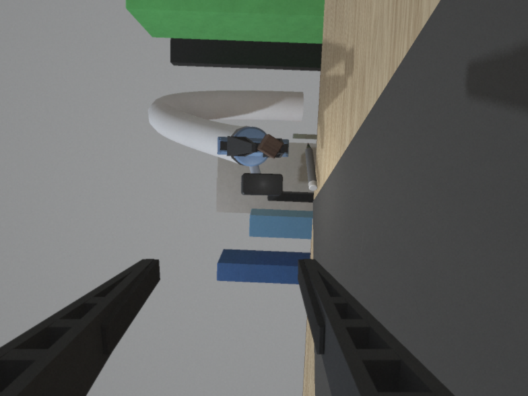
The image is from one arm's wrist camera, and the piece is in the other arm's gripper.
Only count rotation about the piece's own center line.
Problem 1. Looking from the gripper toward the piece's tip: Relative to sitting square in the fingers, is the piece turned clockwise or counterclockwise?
counterclockwise
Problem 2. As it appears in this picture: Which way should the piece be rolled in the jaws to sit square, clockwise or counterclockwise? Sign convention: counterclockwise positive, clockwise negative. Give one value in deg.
29.6
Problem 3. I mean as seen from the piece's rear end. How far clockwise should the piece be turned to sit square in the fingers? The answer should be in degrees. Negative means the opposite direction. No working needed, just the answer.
29.6
